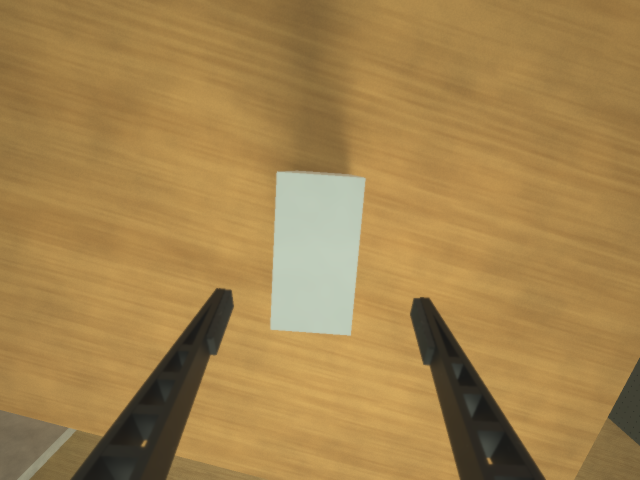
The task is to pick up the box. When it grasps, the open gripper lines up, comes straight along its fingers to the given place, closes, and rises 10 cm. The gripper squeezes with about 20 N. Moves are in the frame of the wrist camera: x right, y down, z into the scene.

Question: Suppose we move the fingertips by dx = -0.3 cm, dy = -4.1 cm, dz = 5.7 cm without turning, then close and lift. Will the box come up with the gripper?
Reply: Yes.

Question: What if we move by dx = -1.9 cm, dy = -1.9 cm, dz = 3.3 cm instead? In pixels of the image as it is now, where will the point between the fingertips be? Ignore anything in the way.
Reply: [275, 239]

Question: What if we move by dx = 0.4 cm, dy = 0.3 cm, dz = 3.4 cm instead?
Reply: [331, 293]
